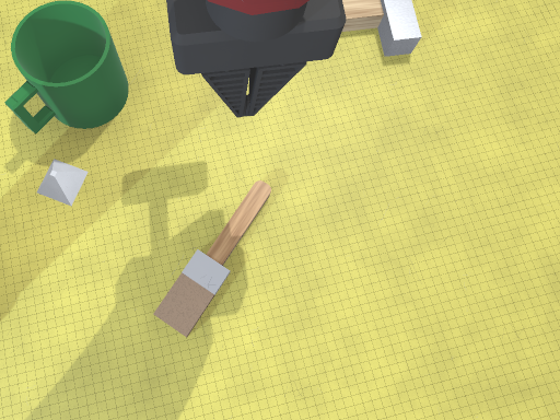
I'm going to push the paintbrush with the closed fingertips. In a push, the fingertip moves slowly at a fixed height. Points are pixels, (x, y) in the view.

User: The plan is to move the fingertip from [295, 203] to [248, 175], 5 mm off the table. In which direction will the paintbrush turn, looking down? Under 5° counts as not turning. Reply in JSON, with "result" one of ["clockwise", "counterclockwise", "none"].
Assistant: {"result": "counterclockwise"}
